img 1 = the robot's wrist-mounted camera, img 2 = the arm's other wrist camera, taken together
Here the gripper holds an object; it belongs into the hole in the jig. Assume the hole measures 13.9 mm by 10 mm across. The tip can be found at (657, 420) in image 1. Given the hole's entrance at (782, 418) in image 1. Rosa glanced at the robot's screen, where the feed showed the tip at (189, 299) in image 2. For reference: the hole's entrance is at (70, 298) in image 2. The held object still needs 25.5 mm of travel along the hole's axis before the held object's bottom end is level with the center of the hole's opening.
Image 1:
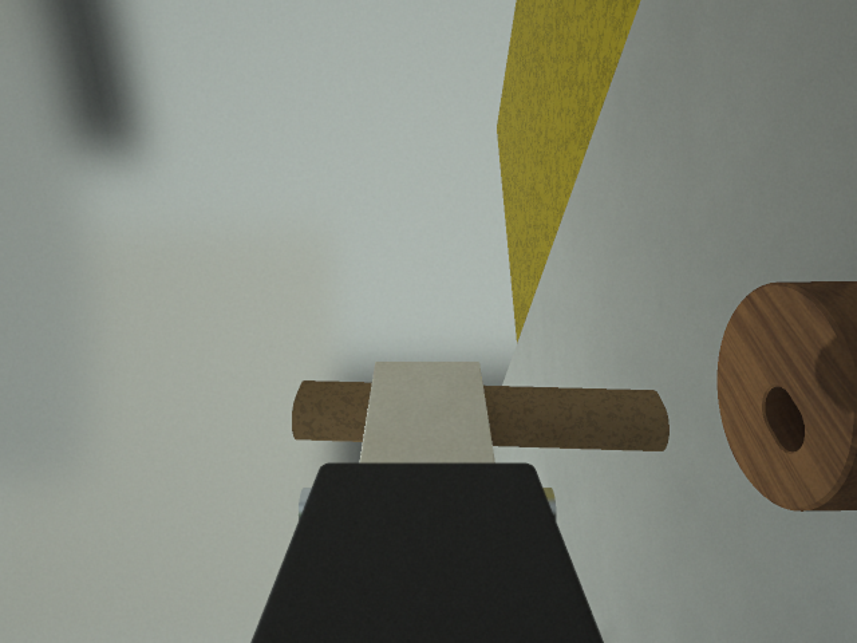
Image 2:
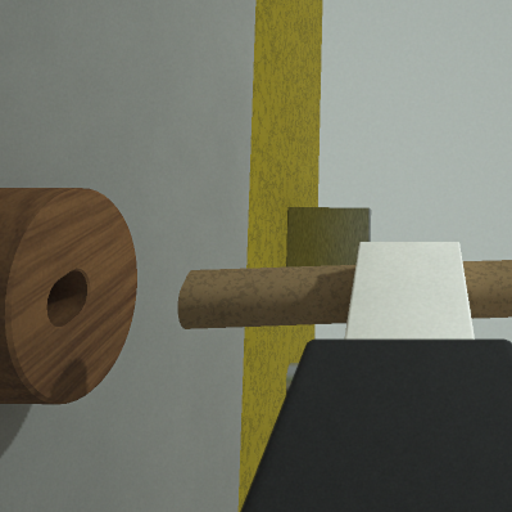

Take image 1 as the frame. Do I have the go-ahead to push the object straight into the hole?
Not yet. Tilt the object's back end 3 deg down in the image and 3 deg closer to the camera, pivoting on its tip. Turn it 12 deg clockwise, as seen from its back end. Then push it straight in.
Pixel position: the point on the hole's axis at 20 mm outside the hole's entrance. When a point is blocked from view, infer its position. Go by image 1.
(684, 420)
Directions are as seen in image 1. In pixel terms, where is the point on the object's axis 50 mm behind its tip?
(411, 412)
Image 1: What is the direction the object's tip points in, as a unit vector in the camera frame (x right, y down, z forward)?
[1.00, 0.02, -0.05]
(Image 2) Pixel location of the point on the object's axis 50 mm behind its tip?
(424, 290)
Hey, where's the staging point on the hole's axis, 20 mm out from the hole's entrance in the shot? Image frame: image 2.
(163, 298)
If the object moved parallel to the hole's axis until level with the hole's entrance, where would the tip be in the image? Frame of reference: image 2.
(70, 297)
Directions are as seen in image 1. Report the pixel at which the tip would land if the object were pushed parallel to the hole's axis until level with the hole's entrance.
(782, 418)
